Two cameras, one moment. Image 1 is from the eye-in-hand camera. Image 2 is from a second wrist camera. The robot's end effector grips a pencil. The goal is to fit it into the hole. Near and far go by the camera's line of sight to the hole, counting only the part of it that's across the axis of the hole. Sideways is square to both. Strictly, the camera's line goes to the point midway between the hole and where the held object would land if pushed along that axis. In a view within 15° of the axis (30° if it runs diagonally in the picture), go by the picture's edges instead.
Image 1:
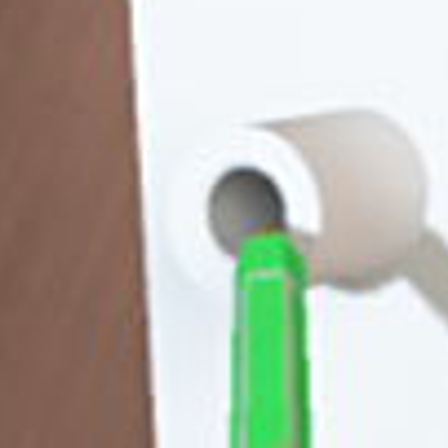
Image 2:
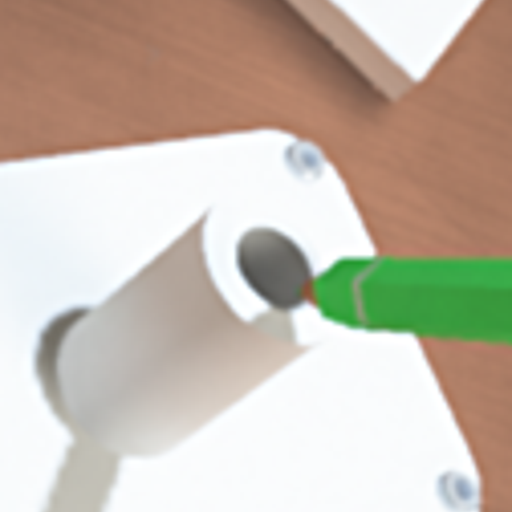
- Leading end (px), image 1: (268, 223)
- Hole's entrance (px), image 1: (242, 215)
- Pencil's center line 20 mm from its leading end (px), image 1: (269, 307)
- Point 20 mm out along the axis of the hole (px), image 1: (153, 236)
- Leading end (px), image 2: (300, 291)
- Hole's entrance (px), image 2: (279, 263)
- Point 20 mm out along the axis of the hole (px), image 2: (395, 171)
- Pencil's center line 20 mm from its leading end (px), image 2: (390, 295)
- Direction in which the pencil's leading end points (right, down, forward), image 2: [-0.28, 0.06, 0.96]
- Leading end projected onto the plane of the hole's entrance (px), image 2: (289, 299)
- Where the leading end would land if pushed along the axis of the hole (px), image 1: (276, 221)
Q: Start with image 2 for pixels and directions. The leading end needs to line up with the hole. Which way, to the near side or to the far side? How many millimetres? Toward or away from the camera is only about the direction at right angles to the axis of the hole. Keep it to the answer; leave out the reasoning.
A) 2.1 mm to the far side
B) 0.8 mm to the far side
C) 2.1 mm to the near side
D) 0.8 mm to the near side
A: A
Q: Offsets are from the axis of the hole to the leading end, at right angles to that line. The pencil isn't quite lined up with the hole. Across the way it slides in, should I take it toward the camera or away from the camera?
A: away
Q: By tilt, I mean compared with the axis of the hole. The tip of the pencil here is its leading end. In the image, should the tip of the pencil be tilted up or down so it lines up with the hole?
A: down
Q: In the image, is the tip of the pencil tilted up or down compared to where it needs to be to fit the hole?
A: up
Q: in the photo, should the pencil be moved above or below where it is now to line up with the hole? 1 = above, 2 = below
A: 1
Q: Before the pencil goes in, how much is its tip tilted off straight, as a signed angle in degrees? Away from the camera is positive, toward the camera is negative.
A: +26°
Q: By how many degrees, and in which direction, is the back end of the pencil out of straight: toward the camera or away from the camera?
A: 26°, toward the camera
